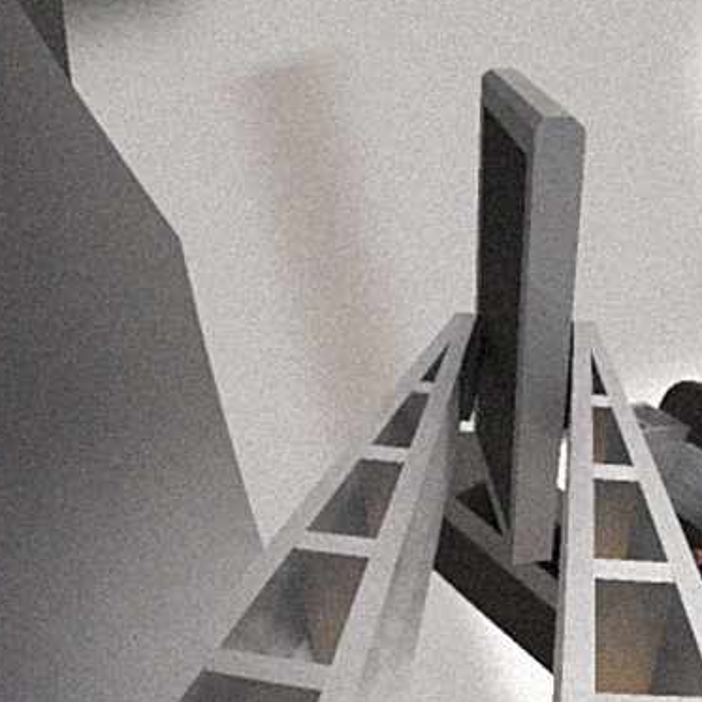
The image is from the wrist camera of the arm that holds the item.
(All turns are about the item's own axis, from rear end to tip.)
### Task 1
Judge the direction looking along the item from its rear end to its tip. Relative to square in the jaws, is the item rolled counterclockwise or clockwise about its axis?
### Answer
Counterclockwise
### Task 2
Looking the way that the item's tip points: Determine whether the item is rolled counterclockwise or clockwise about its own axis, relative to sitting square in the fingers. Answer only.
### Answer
Counterclockwise
